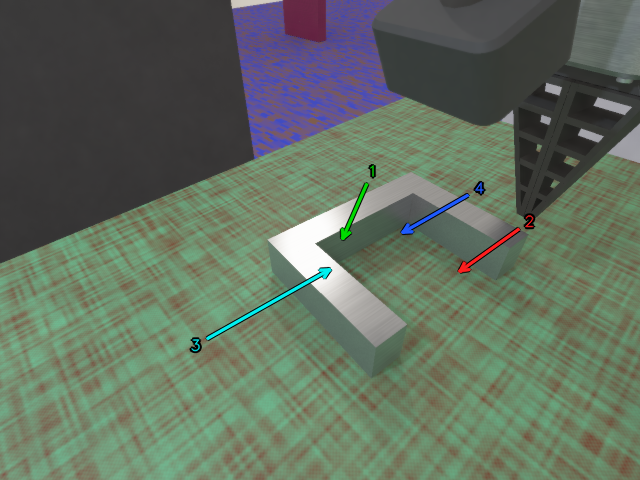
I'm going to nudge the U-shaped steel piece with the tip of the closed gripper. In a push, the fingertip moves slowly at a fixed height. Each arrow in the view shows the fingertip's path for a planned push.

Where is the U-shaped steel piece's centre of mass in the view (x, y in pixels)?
(382, 244)

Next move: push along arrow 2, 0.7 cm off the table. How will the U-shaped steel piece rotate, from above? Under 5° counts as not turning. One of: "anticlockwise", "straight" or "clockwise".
clockwise
